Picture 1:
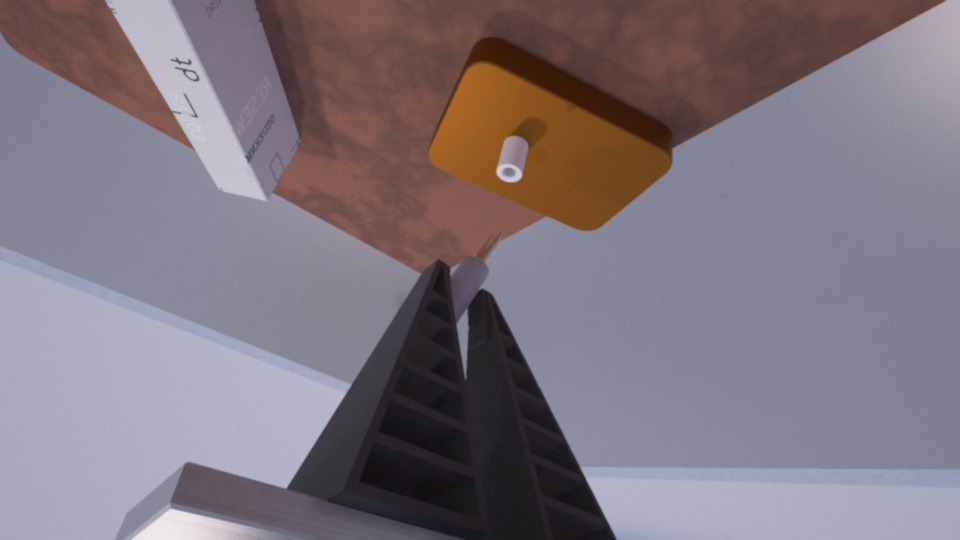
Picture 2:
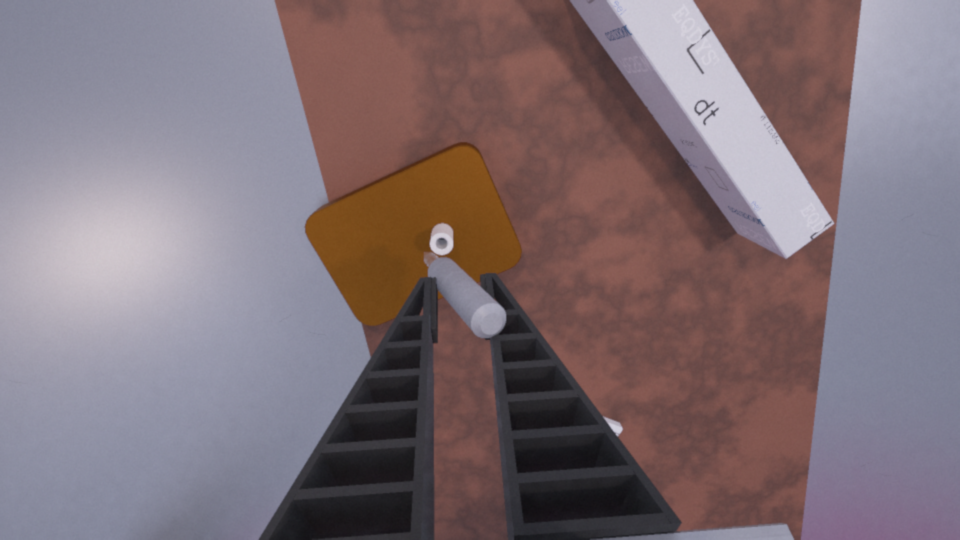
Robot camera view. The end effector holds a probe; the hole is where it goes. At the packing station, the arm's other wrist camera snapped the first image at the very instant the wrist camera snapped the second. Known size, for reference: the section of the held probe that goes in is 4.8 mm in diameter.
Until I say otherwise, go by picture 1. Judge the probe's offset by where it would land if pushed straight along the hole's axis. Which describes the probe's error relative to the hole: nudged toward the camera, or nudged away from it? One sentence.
It's nudged away from the camera.
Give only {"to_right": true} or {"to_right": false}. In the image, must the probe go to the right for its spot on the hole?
{"to_right": false}
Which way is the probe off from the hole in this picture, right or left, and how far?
Right, 2.1 mm
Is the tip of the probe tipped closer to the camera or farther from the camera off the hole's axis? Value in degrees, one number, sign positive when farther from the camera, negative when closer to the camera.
12
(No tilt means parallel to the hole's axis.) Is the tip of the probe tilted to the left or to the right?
The tip is tilted to the right.
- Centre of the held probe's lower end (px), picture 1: [501, 230]
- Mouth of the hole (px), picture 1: [509, 173]
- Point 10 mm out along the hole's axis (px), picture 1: [504, 193]
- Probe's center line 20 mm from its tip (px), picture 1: [478, 264]
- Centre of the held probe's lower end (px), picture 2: [424, 252]
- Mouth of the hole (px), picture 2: [441, 243]
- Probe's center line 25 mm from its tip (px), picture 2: [445, 274]
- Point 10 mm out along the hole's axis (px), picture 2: [440, 251]
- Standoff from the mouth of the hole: 22.3 mm
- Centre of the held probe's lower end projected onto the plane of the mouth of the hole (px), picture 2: [427, 236]
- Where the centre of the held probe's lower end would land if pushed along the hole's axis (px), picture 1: [511, 185]
